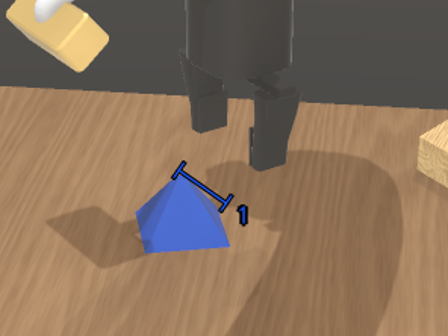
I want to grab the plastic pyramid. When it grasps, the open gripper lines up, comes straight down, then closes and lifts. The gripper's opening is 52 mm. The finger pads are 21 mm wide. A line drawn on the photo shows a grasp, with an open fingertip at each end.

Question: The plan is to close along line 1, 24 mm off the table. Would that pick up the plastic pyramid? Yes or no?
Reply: No
